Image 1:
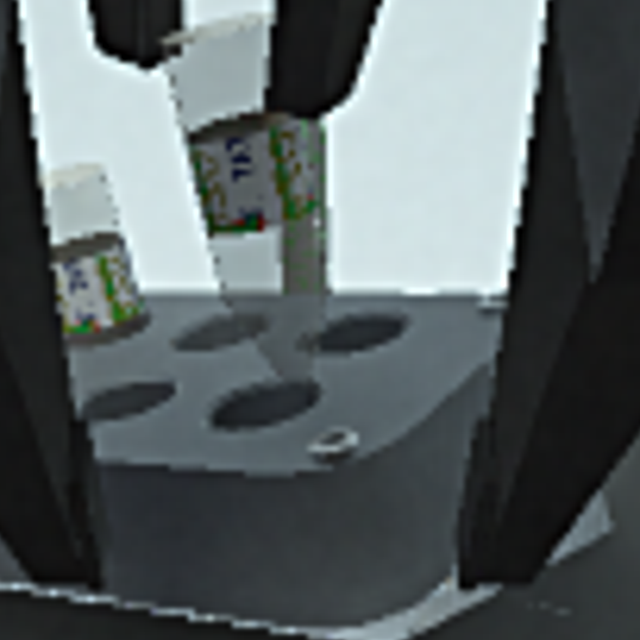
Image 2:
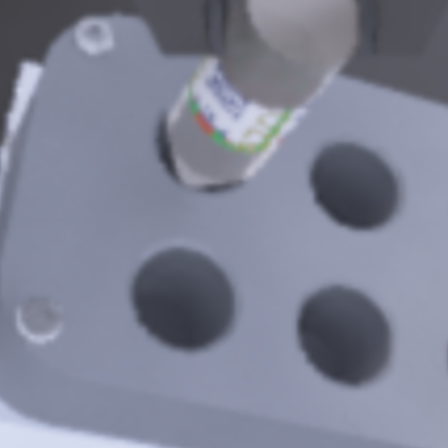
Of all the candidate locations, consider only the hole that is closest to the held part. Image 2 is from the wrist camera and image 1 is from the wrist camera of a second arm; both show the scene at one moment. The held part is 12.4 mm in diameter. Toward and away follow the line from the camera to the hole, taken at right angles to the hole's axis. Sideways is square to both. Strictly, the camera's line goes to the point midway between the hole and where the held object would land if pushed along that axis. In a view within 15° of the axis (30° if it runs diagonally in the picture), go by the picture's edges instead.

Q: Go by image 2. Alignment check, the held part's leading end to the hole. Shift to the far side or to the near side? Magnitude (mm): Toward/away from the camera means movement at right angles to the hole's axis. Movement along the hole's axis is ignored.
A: Far side, 5.6 mm

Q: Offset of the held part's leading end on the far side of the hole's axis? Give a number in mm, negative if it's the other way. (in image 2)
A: -5.6

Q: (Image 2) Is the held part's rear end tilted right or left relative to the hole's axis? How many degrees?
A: 0°

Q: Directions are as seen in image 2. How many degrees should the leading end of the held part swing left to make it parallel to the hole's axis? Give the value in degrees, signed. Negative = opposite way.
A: 0
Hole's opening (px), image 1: [261, 403]
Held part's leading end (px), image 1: [297, 380]
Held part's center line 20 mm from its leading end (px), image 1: [258, 210]
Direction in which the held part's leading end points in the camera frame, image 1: [0.21, 0.82, 0.53]
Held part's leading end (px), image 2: [190, 175]
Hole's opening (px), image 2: [206, 143]
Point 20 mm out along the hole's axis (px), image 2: [260, 66]
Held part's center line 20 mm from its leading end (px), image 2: [243, 99]
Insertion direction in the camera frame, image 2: [-0.37, 0.45, 0.82]
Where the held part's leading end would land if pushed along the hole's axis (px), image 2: [189, 176]
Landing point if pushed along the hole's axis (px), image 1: [298, 384]

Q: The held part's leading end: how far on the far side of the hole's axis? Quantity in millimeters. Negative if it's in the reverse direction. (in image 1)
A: 3.2

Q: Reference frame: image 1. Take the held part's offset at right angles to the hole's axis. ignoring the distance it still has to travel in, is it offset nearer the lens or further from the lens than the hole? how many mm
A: further from the lens, 3.2 mm
